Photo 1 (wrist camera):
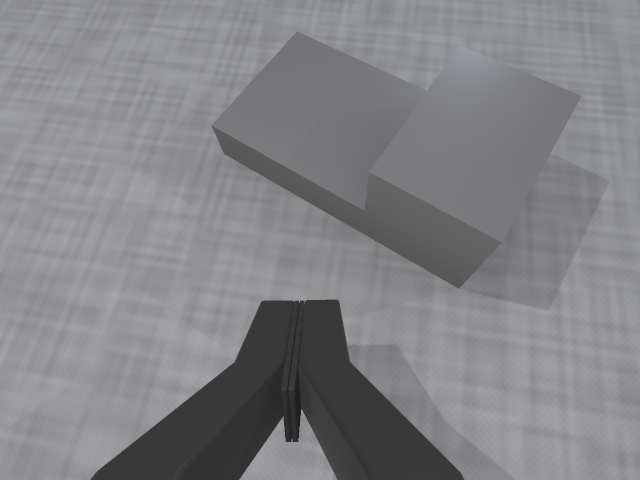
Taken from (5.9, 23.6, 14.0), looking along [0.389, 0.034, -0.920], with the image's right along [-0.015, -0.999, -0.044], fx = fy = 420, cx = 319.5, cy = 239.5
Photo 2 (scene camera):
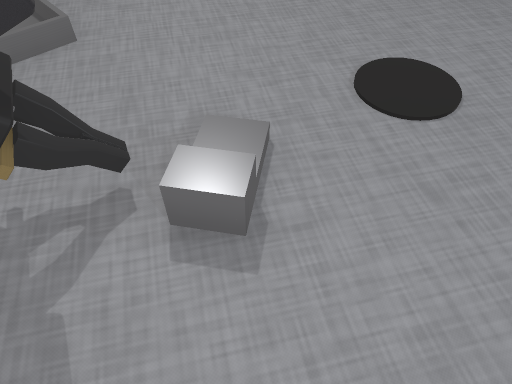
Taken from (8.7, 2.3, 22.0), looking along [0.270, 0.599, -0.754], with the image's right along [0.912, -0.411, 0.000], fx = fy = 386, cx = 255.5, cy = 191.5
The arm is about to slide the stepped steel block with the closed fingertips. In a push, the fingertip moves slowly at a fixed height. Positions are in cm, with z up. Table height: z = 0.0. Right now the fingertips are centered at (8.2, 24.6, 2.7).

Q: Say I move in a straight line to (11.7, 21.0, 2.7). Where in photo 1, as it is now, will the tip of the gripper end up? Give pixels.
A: (421, 205)

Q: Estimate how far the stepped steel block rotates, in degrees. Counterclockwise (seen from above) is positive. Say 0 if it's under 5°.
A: 14

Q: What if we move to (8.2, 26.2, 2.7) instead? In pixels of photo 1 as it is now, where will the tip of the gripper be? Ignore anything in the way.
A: (242, 324)

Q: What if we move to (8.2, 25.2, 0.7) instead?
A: (288, 335)
